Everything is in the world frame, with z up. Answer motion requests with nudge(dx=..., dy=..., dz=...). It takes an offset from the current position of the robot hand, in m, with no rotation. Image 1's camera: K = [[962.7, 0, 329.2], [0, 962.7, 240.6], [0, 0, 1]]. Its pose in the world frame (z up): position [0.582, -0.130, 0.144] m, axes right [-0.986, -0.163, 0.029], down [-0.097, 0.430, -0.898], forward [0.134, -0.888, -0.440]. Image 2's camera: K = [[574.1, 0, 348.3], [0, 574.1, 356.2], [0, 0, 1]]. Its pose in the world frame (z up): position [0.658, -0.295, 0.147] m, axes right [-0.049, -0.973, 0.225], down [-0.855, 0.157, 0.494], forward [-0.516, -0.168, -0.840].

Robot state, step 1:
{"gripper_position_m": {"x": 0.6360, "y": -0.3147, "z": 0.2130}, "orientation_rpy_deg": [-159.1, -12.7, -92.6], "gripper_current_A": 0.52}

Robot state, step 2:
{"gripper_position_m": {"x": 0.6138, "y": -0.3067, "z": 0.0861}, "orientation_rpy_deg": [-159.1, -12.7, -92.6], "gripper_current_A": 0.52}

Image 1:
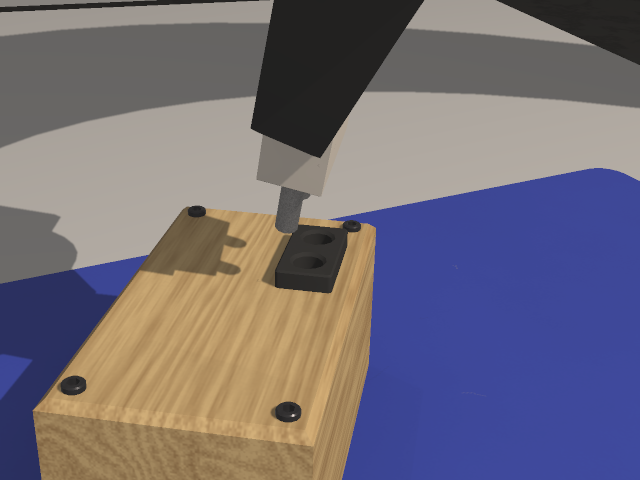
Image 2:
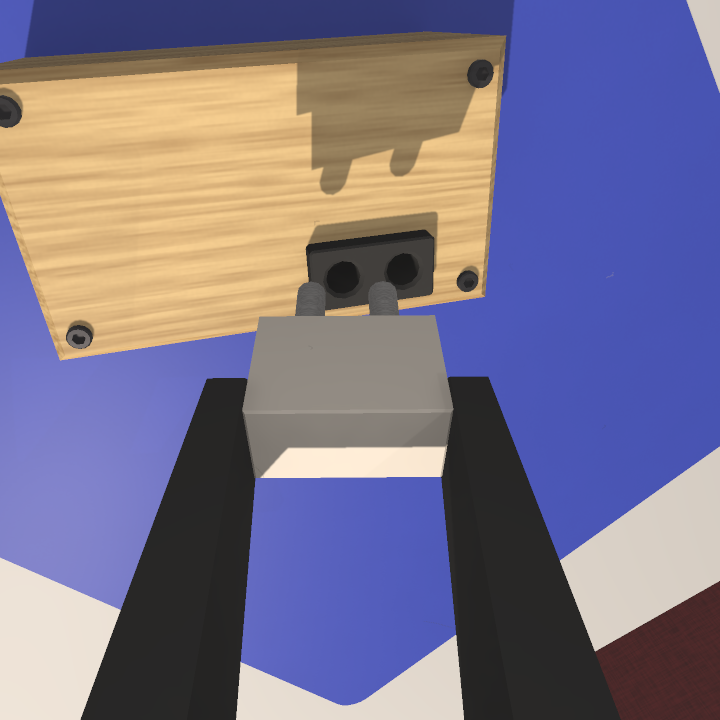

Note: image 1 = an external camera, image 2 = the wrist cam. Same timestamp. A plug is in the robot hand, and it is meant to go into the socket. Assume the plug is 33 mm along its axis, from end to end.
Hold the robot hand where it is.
nudge(dx=0.0000, dy=0.0000, dz=0.0000)
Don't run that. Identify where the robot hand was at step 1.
{"x": 0.6360, "y": -0.3147, "z": 0.2130}
